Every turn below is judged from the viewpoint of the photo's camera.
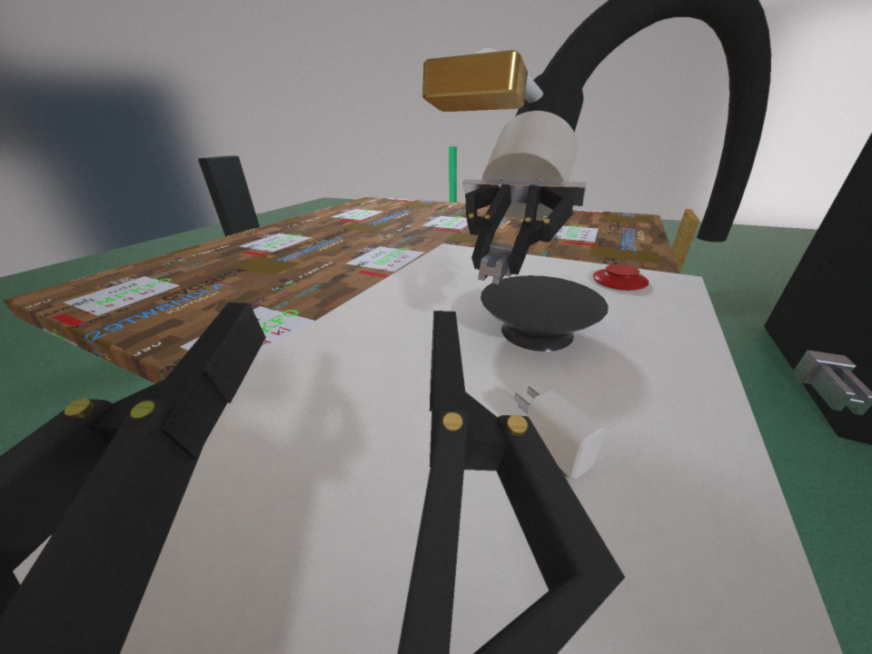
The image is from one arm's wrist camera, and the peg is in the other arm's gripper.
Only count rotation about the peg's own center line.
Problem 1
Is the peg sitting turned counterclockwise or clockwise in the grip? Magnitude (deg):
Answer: clockwise, 6°
